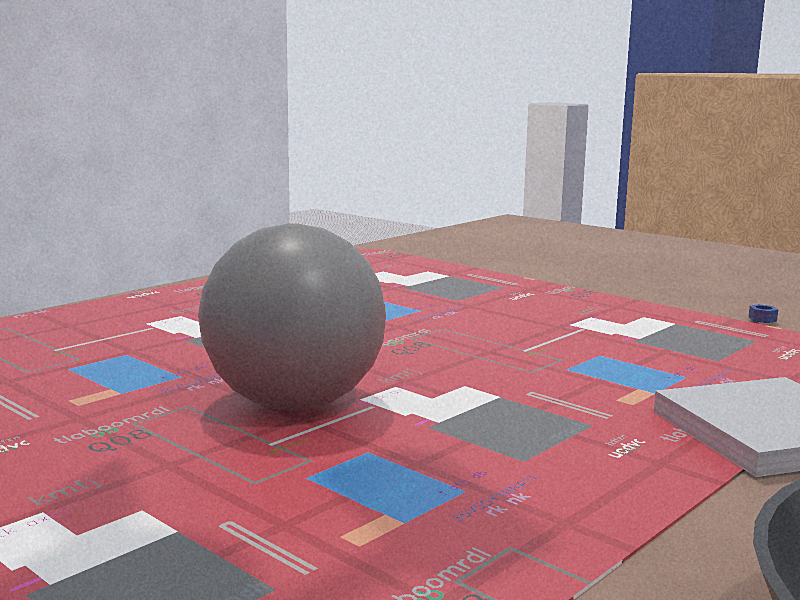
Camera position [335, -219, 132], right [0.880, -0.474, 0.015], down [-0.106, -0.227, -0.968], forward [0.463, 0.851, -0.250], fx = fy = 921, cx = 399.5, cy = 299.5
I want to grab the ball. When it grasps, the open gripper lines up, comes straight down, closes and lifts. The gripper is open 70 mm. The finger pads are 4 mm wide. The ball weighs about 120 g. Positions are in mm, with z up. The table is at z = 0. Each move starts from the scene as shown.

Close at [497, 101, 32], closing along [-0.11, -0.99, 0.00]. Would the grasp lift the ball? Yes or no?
No

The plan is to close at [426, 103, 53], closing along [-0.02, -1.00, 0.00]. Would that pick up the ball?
No
